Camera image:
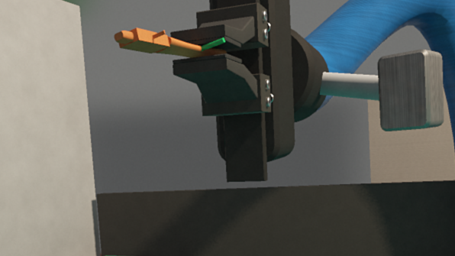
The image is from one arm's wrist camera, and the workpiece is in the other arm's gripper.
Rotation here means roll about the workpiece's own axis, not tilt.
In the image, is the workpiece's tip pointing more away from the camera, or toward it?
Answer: toward
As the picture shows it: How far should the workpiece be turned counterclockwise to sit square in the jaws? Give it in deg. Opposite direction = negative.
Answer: -10.6
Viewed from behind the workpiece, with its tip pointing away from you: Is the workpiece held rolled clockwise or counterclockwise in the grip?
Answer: clockwise
